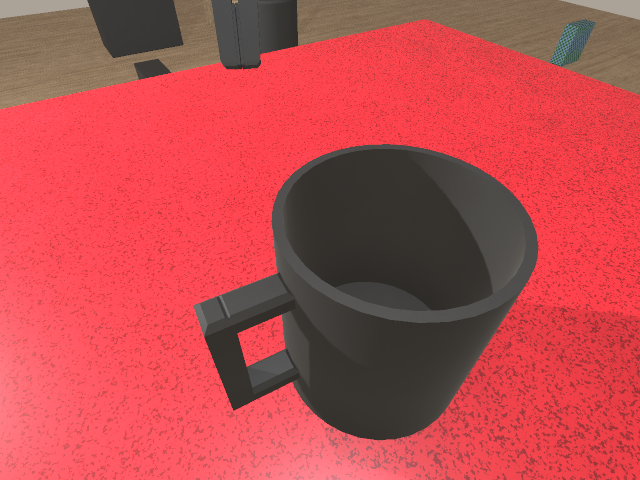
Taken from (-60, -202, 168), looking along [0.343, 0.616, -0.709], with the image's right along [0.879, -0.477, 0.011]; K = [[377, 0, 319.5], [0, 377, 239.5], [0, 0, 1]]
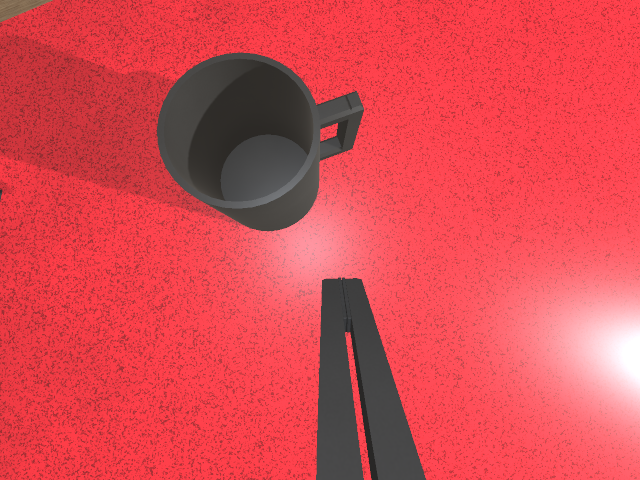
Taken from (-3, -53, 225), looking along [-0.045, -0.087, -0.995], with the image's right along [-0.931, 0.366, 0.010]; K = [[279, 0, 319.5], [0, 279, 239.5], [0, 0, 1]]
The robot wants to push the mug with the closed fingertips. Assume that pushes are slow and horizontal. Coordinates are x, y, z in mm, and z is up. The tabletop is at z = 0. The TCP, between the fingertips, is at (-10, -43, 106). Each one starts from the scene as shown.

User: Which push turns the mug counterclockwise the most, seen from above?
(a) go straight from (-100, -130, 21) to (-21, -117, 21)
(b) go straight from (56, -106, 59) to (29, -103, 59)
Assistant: (b)
